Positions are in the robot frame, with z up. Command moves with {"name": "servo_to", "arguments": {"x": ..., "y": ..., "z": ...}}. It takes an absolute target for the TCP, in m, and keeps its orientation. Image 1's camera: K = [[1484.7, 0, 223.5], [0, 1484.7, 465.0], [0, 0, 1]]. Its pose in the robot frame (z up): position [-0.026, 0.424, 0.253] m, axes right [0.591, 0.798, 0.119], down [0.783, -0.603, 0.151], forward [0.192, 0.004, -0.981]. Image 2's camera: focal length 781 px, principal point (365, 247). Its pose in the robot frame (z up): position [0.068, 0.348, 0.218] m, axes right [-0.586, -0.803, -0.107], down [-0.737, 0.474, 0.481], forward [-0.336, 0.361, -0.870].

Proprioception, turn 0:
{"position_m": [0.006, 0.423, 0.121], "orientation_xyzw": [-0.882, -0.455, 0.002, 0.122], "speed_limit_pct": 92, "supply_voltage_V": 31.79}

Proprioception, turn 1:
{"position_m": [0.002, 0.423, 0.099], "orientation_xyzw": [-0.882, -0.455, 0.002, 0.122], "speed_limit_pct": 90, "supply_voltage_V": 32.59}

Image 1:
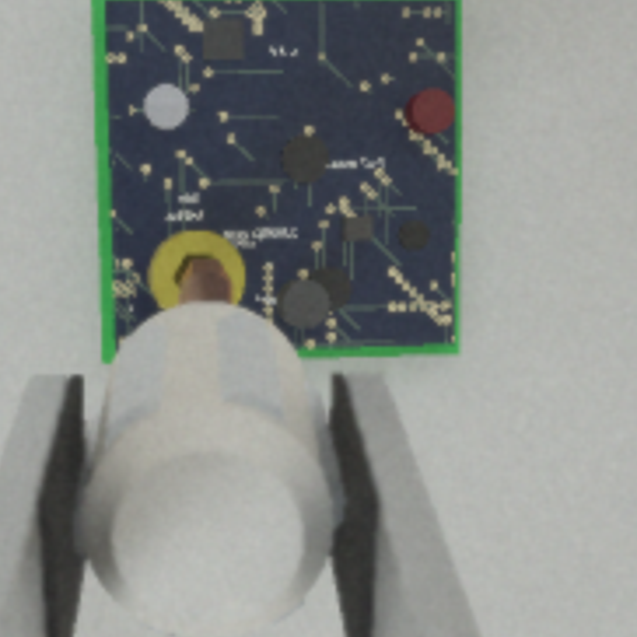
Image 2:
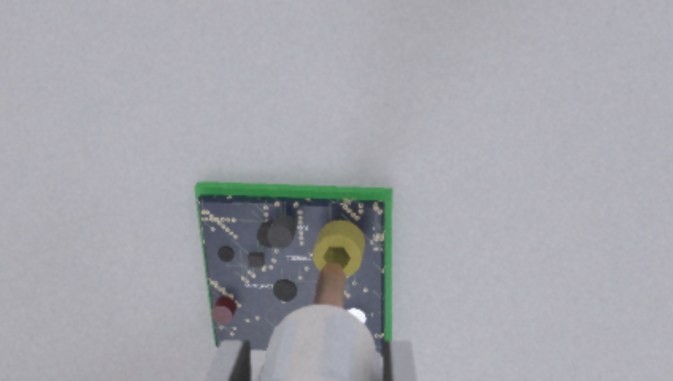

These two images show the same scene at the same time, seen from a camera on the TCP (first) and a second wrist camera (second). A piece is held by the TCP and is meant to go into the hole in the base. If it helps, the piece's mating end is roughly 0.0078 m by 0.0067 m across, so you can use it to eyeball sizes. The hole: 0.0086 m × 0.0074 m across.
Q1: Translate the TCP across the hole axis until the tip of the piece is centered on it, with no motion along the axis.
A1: {"name": "servo_to", "arguments": {"x": 0.002, "y": 0.423, "z": 0.099}}

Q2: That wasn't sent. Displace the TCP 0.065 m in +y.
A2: {"name": "servo_to", "arguments": {"x": 0.002, "y": 0.488, "z": 0.099}}
